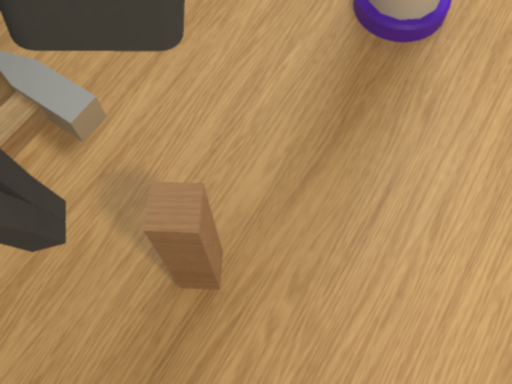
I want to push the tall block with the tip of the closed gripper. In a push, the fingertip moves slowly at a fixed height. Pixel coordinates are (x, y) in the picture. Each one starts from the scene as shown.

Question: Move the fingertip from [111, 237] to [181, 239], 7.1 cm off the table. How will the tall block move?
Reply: It starts to tip over.

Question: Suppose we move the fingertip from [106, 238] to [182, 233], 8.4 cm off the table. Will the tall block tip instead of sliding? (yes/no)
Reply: yes
